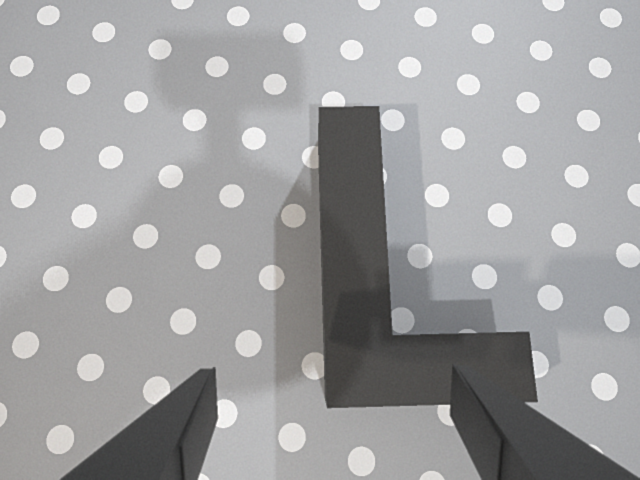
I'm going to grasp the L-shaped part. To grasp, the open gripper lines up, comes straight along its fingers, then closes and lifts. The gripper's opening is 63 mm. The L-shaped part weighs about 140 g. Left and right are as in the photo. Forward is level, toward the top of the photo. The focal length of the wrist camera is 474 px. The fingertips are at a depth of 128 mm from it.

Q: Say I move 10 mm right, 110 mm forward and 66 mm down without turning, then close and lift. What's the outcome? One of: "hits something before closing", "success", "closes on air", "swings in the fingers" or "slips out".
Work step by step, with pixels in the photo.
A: Open fingertips: (280, 125) and (417, 125)
Their height above the table: 20 mm
Way in: clear.
The fingers overlap it by 18 mm from their tips.
Width at the pads: 25 mm
Once gripped, the pads press on it head-on.
Weight: about 140 g
Center of mass: (380, 286)
The pads can hold that.
Answer: success

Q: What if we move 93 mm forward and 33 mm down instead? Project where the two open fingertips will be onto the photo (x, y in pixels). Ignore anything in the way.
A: (246, 128) and (411, 128)
